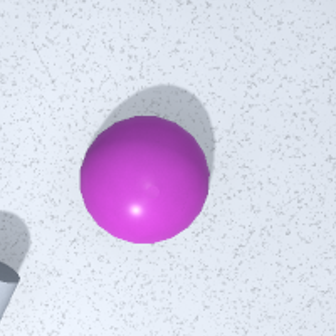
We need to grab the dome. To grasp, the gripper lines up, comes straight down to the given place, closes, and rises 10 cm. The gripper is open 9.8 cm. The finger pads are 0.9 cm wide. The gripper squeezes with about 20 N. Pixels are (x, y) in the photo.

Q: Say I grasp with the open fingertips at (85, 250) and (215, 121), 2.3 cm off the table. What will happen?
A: It slips out of the fingers as they lift.
